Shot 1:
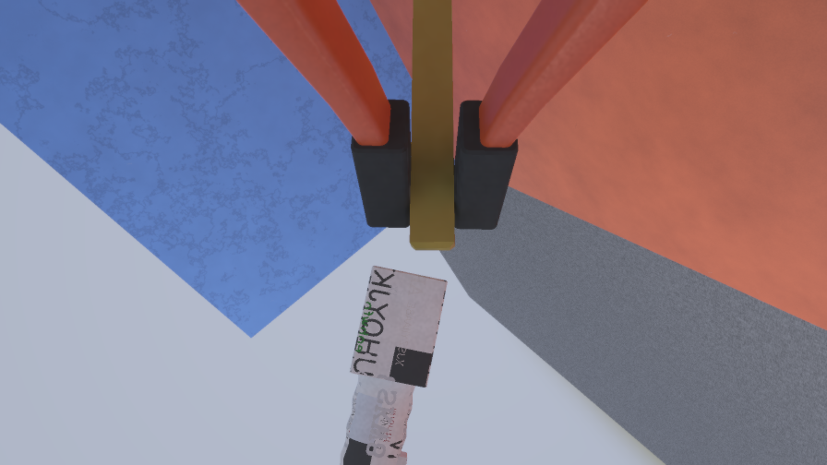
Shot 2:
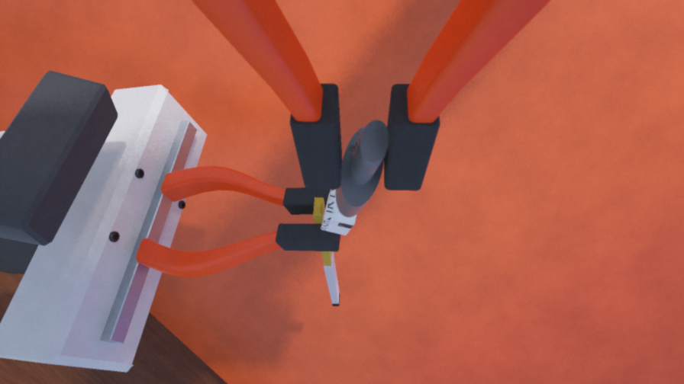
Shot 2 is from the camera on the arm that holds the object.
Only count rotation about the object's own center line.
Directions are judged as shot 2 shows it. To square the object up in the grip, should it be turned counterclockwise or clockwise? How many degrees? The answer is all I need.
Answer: 11° counterclockwise
